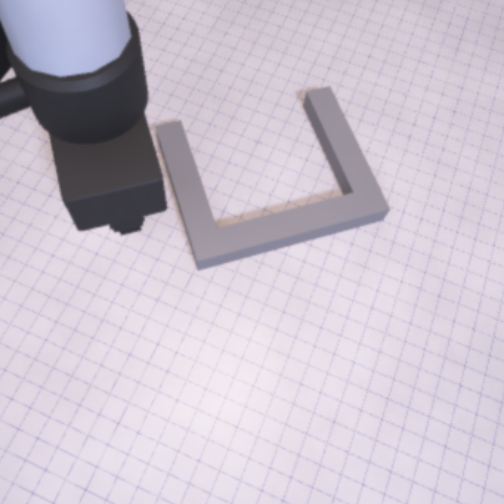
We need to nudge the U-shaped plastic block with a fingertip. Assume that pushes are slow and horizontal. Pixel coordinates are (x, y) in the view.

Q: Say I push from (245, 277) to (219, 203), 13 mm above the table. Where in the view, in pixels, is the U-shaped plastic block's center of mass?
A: (274, 188)

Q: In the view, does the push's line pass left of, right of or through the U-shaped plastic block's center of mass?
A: Left of it

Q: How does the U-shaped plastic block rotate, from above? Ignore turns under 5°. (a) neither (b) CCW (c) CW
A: c
